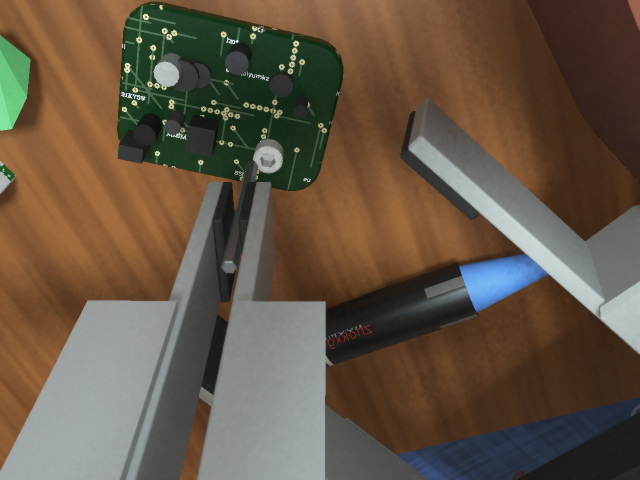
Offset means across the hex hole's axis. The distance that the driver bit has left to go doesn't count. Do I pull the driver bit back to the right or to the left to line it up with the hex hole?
right

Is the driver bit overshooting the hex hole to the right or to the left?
left

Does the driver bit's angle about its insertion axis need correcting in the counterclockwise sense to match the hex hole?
No.

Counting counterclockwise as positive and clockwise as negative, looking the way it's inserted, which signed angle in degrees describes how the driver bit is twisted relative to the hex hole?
13°

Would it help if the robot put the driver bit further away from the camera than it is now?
No
